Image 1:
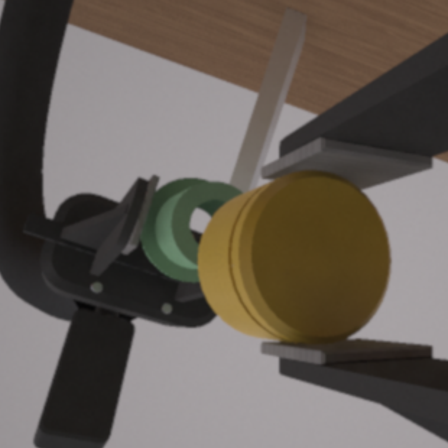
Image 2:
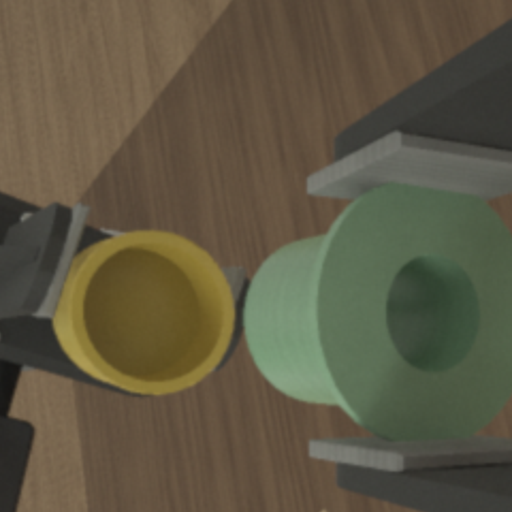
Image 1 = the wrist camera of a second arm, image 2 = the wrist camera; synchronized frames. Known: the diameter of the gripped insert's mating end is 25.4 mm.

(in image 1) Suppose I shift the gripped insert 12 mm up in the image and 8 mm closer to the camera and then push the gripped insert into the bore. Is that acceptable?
Not yet. That move goes the wrong way. Swing the gripped insert's rear end 3 deg down in the image and 5 deg closer to the camera, pivoting on its leading end. Shift the gripped insert 12 mm down in the image and 8 mm closer to the camera. Then slide it straight in.
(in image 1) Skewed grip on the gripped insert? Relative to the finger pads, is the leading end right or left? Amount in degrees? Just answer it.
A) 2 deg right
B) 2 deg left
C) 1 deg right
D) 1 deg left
A
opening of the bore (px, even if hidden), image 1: [269, 264]
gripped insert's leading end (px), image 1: [216, 226]
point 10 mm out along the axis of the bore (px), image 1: [251, 267]
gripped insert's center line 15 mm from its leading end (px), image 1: [203, 228]
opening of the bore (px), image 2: [156, 313]
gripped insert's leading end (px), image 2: [319, 321]
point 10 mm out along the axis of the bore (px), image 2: [169, 313]
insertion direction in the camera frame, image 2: [-0.50, -0.10, 0.86]
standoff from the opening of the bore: 45 mm
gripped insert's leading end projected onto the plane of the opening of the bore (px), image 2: [228, 318]
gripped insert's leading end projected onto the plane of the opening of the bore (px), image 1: [285, 202]
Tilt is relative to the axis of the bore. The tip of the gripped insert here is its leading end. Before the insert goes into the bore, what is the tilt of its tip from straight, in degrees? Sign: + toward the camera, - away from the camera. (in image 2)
+5°
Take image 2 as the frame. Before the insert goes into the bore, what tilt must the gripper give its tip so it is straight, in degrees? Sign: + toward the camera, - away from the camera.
-5°
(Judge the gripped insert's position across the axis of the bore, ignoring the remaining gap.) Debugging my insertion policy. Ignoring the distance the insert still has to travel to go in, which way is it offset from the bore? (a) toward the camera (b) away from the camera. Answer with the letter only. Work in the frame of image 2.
b
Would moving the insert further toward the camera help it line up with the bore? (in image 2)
Yes
